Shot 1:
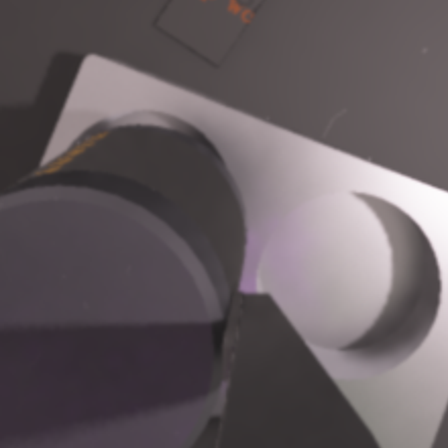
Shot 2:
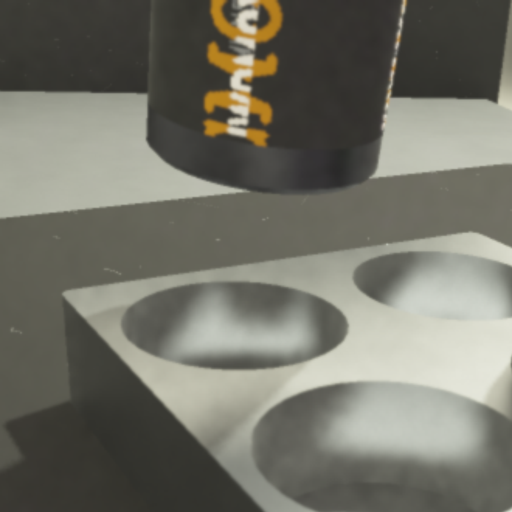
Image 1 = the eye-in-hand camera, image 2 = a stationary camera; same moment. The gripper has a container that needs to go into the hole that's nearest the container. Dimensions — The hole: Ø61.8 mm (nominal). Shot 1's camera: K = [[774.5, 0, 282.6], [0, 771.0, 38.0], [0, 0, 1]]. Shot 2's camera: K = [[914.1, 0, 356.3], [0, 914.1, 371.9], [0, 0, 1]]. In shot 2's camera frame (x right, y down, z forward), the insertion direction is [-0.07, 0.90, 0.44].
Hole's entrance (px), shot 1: x=141, y=201
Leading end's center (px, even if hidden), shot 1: x=141, y=228
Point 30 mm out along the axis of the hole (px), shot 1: x=123, y=215
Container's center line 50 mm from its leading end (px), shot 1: x=97, y=295
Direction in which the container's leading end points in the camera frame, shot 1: [0.01, -0.04, 1.00]
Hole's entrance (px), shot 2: x=236, y=320
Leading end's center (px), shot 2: x=263, y=155
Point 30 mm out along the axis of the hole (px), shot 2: x=237, y=214
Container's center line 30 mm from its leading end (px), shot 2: x=275, y=35
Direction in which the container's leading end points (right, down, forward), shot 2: [-0.15, 0.85, 0.50]
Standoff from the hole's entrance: 44 mm
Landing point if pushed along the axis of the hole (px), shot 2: x=259, y=314
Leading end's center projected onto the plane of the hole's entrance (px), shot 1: x=165, y=205
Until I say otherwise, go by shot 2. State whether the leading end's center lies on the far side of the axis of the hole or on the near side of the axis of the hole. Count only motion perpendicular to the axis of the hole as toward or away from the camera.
Far side
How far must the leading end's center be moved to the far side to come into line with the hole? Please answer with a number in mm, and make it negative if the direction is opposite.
-5
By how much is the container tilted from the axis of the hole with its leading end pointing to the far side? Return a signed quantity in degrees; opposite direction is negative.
4.8
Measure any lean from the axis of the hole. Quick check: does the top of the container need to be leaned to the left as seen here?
Yes.
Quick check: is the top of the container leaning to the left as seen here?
No.
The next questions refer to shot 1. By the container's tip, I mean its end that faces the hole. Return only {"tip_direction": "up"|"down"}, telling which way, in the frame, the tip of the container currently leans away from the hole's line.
{"tip_direction": "up"}
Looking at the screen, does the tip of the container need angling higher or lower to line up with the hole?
Lower
